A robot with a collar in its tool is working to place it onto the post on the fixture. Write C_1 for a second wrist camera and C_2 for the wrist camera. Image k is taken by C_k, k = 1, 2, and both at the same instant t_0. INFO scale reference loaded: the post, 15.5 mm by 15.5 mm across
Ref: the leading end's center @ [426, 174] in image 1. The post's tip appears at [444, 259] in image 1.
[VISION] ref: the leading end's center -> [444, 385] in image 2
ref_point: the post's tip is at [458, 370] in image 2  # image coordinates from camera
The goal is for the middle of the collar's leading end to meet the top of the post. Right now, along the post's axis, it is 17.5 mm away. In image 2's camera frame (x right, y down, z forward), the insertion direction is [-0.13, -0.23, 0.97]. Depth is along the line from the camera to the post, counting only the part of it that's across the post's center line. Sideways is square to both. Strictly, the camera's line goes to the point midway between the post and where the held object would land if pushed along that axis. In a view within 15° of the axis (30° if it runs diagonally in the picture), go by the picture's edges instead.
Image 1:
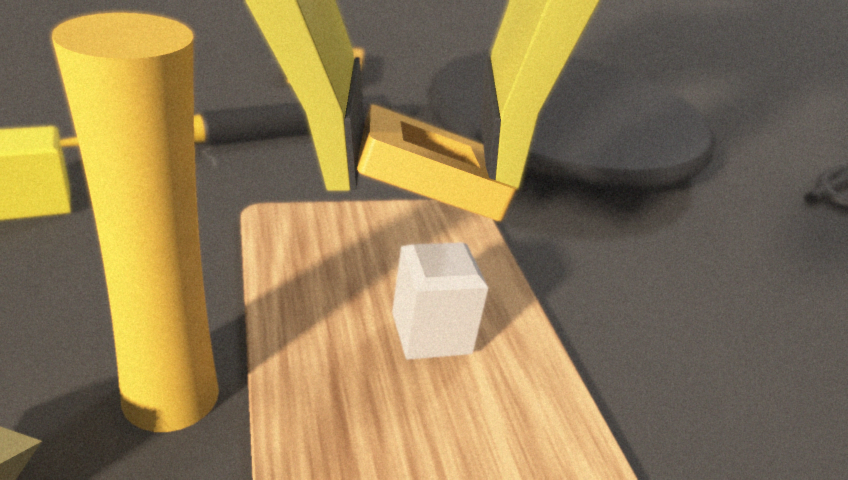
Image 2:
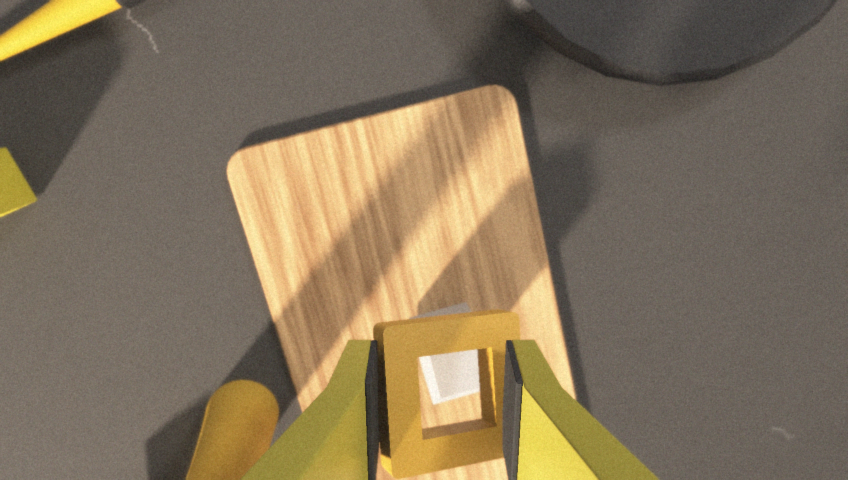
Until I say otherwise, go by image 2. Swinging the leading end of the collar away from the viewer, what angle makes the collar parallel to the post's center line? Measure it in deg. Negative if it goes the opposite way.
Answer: -7.0
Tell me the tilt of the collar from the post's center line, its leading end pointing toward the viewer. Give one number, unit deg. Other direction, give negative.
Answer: -7.0
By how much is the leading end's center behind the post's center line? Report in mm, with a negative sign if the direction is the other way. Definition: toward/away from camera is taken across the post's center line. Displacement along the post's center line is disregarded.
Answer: -6.6
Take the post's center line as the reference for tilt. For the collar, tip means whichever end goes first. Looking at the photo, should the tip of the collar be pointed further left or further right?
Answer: It should be pointed further right.
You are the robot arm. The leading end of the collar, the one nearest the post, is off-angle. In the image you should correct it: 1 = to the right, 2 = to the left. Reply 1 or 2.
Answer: 1
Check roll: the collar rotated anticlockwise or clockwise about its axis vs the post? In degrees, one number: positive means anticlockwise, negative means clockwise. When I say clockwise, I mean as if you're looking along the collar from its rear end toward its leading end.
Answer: -13.2
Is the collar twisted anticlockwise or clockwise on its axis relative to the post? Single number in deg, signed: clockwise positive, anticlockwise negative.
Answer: 13.2
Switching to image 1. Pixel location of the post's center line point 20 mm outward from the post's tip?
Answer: [459, 179]
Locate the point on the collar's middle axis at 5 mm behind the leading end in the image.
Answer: [435, 152]
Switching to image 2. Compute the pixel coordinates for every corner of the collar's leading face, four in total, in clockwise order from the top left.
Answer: [371, 322], [502, 308], [510, 443], [381, 469]
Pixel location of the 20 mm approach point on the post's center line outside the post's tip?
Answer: [476, 410]
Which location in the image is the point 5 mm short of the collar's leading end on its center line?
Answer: [453, 390]
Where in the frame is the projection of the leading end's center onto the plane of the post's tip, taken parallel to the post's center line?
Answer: [432, 353]
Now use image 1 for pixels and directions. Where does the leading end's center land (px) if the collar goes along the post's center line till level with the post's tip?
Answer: [415, 243]
